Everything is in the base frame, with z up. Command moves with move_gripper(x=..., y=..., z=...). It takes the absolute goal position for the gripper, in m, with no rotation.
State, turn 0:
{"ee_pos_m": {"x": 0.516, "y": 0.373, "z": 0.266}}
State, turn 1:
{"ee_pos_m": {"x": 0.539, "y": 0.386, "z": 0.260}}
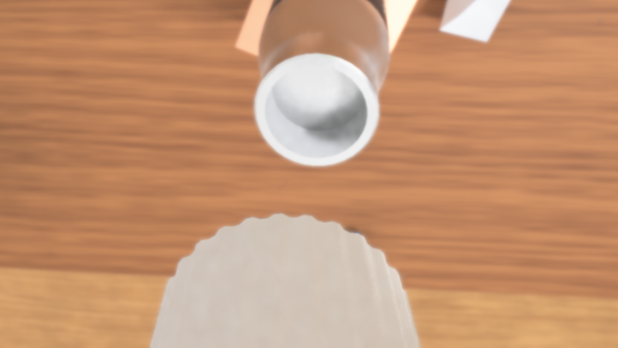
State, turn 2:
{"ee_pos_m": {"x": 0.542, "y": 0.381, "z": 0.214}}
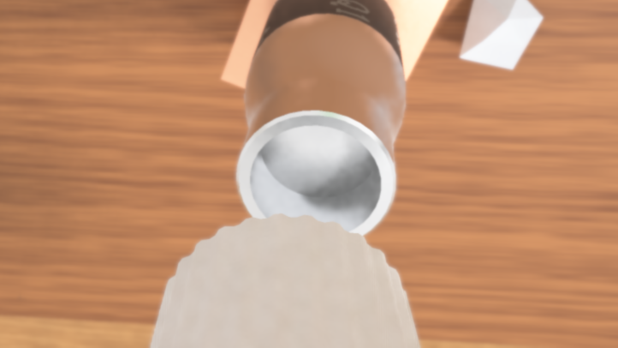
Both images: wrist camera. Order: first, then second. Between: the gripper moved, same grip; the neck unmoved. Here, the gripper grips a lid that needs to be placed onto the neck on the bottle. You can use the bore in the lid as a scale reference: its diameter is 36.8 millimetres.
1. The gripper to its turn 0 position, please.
move_gripper(x=0.516, y=0.373, z=0.266)
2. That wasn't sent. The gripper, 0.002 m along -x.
move_gripper(x=0.540, y=0.381, z=0.214)
